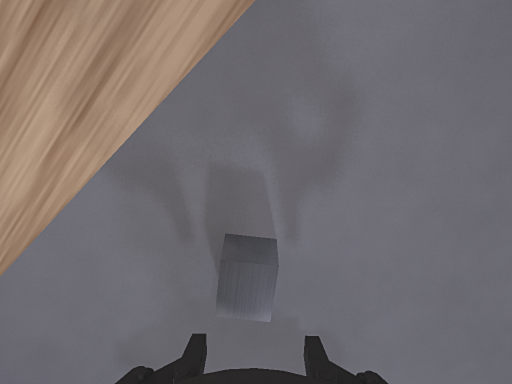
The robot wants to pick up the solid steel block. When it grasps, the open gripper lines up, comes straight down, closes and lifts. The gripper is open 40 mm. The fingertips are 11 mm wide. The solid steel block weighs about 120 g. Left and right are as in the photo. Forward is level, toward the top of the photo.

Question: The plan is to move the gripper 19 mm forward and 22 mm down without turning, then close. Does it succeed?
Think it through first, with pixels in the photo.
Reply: Open fingertips: (210, 275) and (300, 277)
Their height above the table: 7 mm
Way in: clear.
The fingers overlap it by 17 mm from their tips.
Width at the pads: 22 mm
Once gripped, the pads press on it head-on.
Weight: about 120 g
Center of mass: (246, 276), 3 mm horizontally from the middle of where it's gripped
The pads can hold that.
Answer: Yes.

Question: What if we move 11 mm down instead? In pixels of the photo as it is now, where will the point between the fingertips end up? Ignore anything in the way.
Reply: (255, 327)
